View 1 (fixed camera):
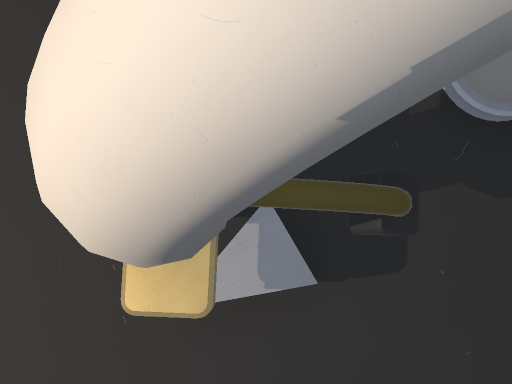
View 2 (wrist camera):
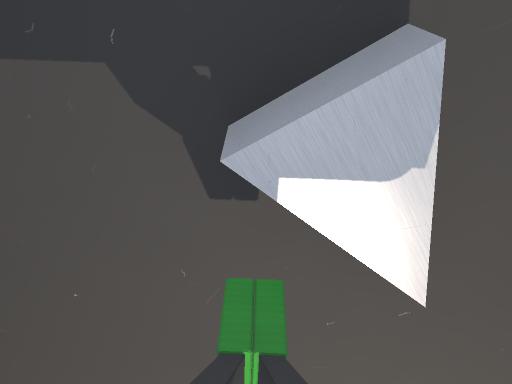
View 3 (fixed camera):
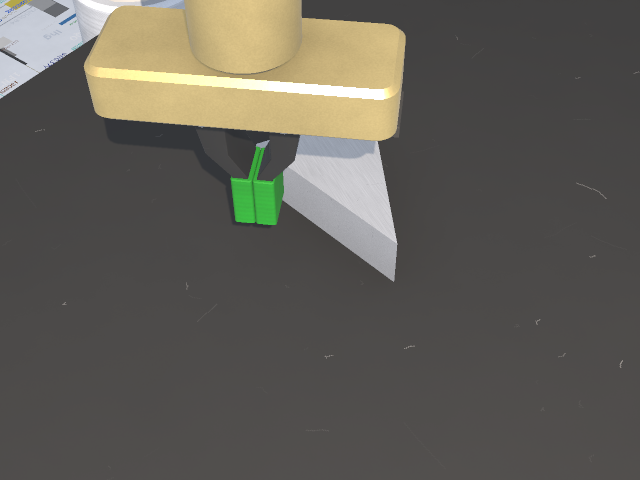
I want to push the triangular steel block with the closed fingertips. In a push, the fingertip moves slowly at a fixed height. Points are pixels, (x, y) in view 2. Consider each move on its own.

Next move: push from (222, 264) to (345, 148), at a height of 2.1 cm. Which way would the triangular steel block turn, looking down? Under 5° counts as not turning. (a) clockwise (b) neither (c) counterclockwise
a

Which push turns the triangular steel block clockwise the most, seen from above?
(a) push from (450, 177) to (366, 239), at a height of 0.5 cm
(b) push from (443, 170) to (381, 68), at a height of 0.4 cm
(a)

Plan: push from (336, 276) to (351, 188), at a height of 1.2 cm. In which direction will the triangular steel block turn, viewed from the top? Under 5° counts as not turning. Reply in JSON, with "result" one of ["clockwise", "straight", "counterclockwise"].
{"result": "counterclockwise"}

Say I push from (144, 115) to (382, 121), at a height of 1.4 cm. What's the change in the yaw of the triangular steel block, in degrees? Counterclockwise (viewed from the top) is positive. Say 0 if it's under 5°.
-22

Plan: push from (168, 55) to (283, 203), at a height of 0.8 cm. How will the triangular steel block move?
It slides, and turns counterclockwise by about 50° (seen from above).

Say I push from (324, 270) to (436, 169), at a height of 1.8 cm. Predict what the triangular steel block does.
It slides, and turns counterclockwise by about 60° (seen from above).

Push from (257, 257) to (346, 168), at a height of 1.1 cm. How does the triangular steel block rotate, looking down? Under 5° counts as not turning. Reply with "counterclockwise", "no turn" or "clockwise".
no turn

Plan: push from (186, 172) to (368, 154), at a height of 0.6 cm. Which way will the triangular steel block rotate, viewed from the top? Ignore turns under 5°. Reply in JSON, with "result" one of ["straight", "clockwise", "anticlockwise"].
{"result": "clockwise"}

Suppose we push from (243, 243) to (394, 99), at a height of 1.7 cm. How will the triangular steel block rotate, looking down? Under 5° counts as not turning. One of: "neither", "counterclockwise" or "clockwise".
clockwise

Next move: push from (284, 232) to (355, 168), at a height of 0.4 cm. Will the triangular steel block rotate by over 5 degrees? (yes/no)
yes

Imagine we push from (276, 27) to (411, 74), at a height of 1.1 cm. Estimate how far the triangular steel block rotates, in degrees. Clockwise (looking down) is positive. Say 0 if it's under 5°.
32
